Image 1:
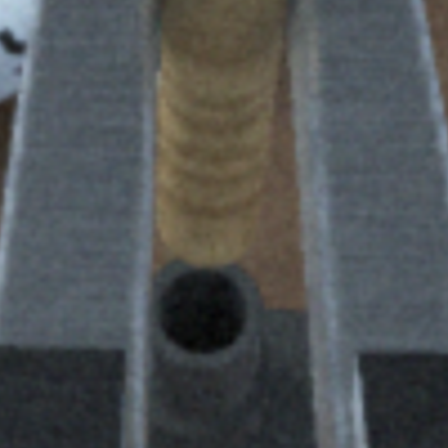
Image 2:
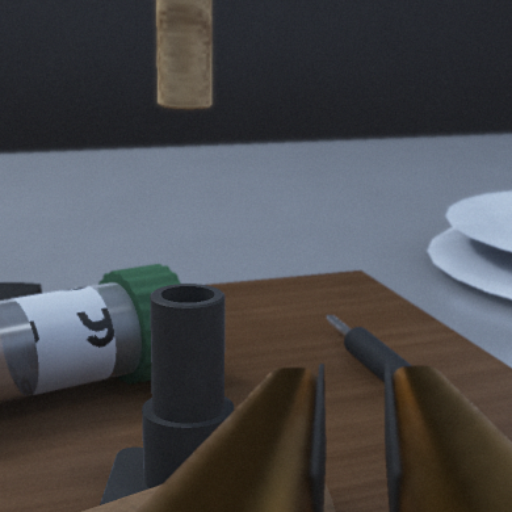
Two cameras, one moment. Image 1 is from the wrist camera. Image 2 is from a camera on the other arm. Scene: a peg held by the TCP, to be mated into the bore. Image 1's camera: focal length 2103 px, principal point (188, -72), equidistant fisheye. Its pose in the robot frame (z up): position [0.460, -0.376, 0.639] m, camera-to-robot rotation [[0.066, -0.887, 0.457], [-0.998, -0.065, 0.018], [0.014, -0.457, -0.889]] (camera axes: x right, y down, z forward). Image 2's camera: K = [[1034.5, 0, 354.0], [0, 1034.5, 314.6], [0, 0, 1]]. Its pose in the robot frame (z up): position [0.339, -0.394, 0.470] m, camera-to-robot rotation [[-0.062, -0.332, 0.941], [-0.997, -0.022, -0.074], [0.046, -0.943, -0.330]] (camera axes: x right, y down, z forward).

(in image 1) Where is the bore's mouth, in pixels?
(202, 311)

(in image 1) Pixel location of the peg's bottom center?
(208, 222)

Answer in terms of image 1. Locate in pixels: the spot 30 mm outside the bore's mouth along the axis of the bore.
(208, 226)

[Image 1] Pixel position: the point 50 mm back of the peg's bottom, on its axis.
(223, 2)

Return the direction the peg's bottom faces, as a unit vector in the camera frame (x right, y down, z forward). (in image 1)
[-0.01, 0.47, 0.88]

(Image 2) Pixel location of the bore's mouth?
(187, 294)

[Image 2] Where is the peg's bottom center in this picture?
(185, 105)

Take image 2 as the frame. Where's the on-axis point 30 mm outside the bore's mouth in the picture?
(186, 139)

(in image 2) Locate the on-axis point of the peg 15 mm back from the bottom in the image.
(184, 19)

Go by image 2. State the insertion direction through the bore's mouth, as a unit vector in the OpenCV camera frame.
[-0.05, 0.94, 0.33]

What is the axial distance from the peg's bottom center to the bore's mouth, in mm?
36 mm

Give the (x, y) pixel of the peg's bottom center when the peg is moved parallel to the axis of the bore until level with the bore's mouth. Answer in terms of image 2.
(186, 297)

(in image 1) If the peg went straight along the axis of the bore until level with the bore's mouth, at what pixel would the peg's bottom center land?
(201, 325)

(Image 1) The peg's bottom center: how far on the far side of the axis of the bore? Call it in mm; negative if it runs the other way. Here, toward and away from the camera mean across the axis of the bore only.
-2

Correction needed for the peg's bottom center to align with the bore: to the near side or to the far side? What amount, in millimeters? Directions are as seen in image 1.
Far side, 2 mm
